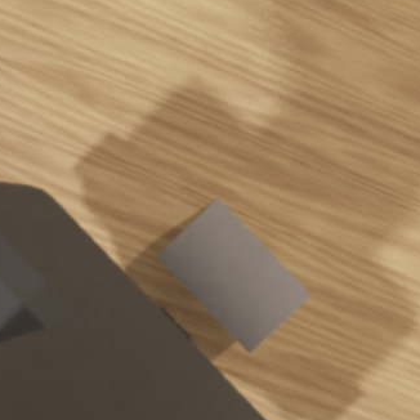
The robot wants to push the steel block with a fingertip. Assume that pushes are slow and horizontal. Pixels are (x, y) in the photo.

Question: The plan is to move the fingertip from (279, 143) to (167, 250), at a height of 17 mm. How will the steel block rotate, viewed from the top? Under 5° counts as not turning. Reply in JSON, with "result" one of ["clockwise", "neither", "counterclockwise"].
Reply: {"result": "counterclockwise"}
